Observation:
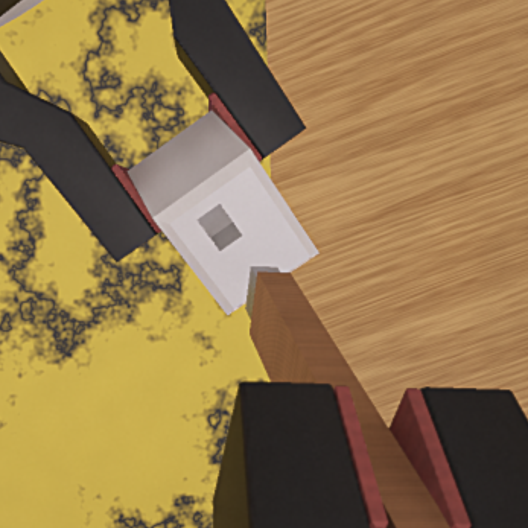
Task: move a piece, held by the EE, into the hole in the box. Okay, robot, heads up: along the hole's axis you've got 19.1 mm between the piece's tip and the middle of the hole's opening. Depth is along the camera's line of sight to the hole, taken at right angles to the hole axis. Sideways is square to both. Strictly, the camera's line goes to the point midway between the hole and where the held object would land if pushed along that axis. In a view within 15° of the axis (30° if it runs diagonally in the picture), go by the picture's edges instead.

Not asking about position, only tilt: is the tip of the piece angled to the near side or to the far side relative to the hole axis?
far side
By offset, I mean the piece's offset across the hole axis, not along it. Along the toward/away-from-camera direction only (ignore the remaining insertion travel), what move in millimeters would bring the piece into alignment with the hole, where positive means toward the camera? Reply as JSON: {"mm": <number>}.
{"mm": 1.7}
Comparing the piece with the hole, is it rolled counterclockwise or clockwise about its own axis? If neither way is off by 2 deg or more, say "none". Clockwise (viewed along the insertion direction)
clockwise
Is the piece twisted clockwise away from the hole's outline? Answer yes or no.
Yes
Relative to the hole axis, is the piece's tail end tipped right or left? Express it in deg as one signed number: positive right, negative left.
-4
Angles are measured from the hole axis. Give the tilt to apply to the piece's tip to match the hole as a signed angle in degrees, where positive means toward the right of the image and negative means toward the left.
-4°
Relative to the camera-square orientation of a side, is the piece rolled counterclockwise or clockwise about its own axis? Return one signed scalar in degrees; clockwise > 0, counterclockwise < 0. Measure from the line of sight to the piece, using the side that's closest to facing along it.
31
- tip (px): (260, 286)
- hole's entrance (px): (219, 227)
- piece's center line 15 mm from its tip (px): (285, 333)
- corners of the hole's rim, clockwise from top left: (196, 219), (219, 203), (242, 235), (219, 251)
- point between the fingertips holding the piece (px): (350, 451)
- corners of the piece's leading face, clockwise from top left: (250, 265), (276, 265), (270, 308), (244, 307)
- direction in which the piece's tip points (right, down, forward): [-0.03, -0.37, 0.93]
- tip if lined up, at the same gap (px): (256, 279)
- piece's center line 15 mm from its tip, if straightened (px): (297, 338)
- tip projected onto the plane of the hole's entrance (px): (223, 234)
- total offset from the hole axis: 1.7 mm
